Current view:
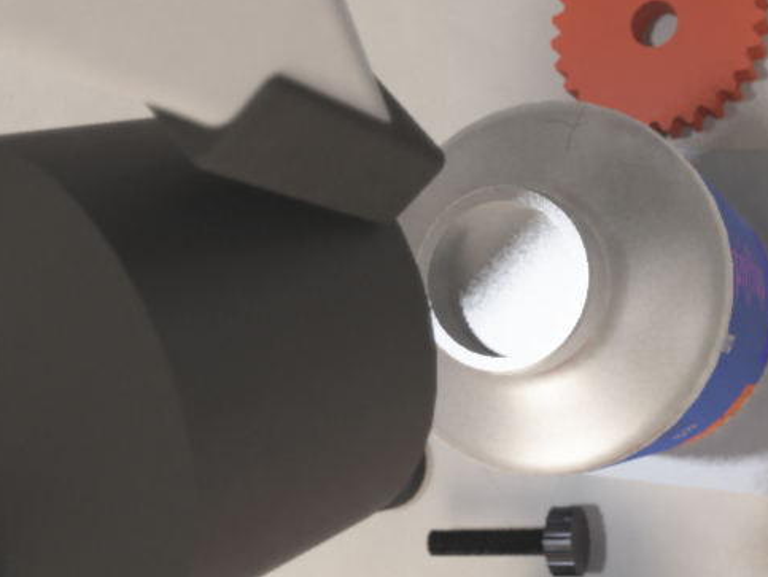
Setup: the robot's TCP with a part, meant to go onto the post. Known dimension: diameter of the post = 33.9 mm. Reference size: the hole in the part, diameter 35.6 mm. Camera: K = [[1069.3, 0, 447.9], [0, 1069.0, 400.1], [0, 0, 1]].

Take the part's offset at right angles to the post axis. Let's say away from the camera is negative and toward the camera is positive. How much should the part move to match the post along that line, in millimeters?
-14.1 mm

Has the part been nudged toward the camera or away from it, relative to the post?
Toward it

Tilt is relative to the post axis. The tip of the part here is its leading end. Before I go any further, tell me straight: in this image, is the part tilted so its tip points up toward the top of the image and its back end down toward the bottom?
Yes

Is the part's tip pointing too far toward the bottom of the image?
No

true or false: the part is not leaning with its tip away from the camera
true

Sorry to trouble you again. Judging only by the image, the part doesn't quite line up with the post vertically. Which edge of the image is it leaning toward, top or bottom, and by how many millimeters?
Bottom, 10.7 mm
